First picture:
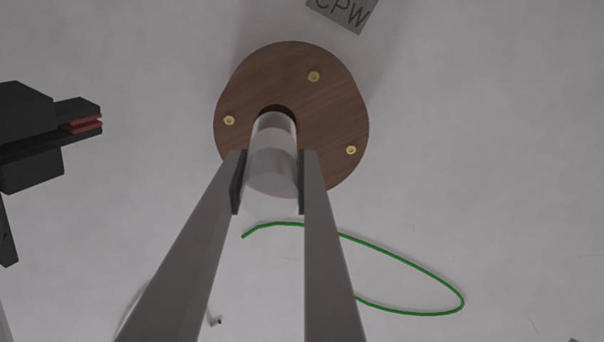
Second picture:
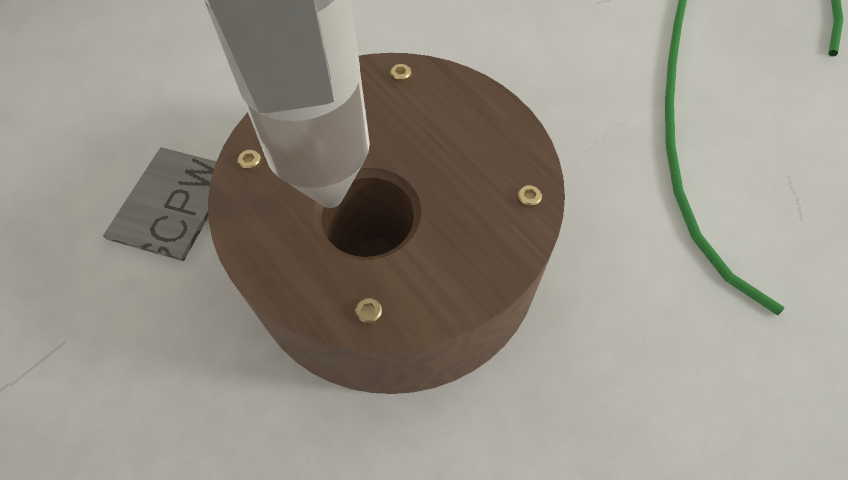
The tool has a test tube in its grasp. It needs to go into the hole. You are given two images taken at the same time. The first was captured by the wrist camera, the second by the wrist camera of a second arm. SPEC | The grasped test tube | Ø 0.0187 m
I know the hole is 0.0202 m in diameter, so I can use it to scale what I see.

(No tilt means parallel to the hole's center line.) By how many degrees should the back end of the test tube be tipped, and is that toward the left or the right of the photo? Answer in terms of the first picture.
2°, toward the left.
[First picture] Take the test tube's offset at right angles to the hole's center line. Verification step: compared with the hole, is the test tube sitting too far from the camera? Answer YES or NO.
NO
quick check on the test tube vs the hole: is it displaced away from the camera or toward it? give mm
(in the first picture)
toward the camera, 7 mm
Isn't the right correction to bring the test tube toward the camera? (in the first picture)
No
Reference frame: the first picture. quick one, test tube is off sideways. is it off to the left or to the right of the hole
to the left
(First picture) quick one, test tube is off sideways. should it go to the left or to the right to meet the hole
to the right
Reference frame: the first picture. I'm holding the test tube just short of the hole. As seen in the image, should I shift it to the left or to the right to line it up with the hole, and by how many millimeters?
To the right, 1 mm
